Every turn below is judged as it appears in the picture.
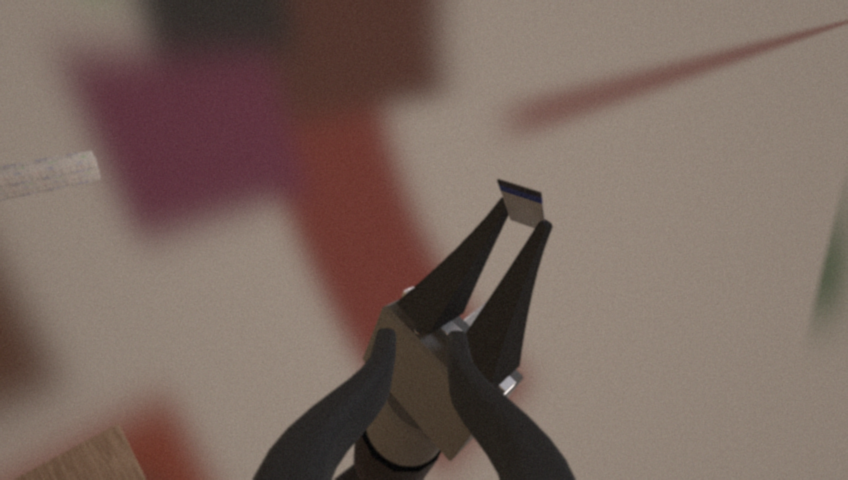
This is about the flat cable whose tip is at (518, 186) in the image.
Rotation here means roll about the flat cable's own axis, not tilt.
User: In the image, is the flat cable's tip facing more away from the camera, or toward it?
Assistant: toward

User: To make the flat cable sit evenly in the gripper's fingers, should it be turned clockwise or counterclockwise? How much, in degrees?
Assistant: clockwise, 16°
